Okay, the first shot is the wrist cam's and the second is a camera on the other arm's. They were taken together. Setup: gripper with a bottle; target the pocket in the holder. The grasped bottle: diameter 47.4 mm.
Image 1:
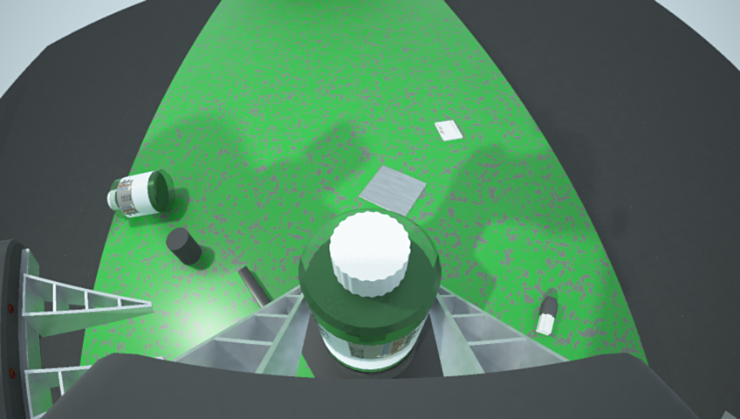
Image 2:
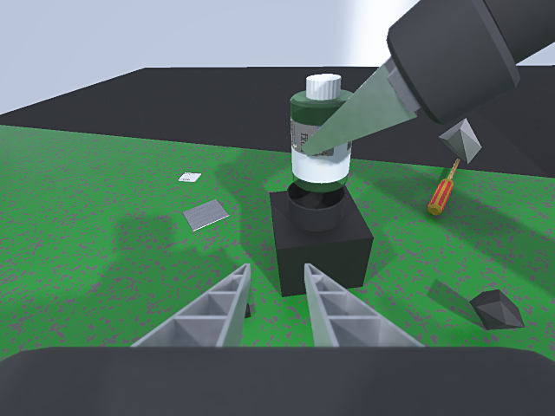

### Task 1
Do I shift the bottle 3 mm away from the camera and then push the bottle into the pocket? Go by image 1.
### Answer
No. Swing the bottle's top 3 deg left, pivoting on its bottom. Then make that move, and slide it straight in.
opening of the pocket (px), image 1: [370, 328]
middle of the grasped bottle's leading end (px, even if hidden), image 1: [370, 326]
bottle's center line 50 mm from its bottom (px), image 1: [370, 287]
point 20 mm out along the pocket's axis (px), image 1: [369, 316]
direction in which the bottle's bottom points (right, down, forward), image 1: [0.00, 0.59, 0.80]
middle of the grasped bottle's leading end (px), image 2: [319, 179]
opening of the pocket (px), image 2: [315, 191]
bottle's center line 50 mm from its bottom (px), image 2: [321, 122]
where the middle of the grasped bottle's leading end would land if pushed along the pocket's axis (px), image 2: [319, 191]
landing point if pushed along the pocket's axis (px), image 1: [371, 333]
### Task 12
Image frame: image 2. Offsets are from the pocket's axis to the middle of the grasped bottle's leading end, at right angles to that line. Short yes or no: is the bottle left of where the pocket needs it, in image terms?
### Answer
No
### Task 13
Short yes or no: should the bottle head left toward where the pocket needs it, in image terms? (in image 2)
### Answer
Yes
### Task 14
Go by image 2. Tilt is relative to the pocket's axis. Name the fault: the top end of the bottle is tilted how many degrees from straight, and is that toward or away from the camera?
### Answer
3 degrees away from the camera
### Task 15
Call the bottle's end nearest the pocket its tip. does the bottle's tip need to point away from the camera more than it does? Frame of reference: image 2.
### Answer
yes
